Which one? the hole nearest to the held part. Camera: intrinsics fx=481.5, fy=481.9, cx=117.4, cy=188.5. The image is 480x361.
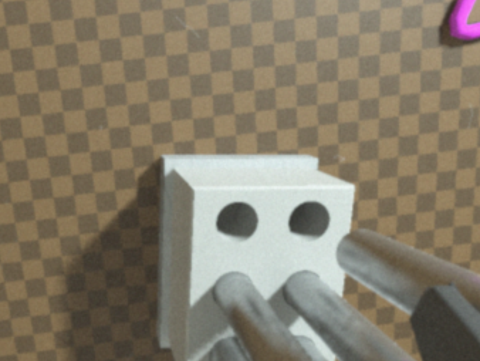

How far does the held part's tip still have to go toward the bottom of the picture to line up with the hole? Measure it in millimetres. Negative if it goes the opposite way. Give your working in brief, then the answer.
Tip at (360, 253), hole at (309, 221)
Gap along the axis ≈ 30.6 mm
Pushed straight in, it lands at (312, 222)
Its miss has a component of 1.1 px toward the bottom of the picture
Scale that way ≈ 2.77 px/mm
Offset = 1.1 / 2.77 = 0.4 mm
So: -0.4

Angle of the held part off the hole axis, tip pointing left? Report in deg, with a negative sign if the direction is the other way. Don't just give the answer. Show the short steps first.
Tip at (360, 253)
20 mm back along its center line: (399, 273)
If it were straight, that would be at (405, 281)
The difference has a component of 6.5 px left
At about 3.94 px/mm, that's 6.5 / 3.94 = 1.6 mm
Its back end leans asin(1.6 / 20) = 5° that way, so its tip points right
So: -5

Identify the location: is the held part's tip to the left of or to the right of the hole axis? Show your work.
Tip at (360, 253), hole at (309, 221)
Gap along the axis ≈ 30.6 mm
Pushed straight in, it lands at (312, 222)
Its miss has a component of 3.7 px right
Scale that way ≈ 2.81 px/mm
Offset = 3.7 / 2.81 = 1.3 mm
So: Right
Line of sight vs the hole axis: 30°
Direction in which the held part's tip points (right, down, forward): [0.03, -0.12, 0.99]
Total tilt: 8°
